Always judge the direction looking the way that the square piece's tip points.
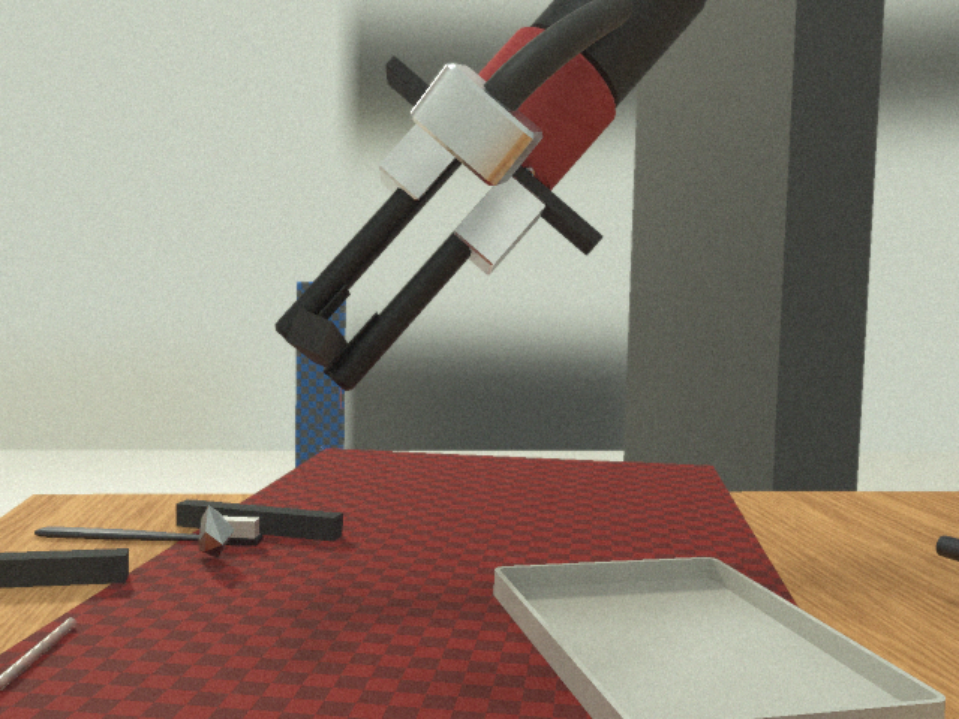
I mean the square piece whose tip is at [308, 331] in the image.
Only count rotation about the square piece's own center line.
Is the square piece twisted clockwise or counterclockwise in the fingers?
clockwise
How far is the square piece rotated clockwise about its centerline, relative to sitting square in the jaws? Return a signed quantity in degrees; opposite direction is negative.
18
